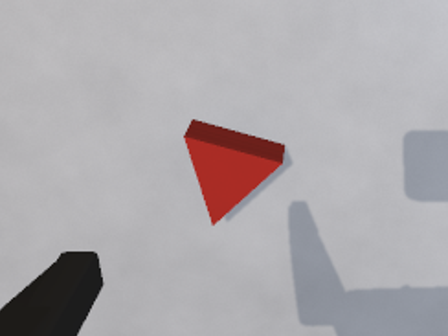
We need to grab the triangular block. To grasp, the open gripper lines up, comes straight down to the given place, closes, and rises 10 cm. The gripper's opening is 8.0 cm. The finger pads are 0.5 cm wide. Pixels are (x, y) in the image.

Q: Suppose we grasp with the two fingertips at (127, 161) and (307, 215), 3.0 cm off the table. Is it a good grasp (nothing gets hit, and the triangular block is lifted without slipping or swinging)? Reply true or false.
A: false
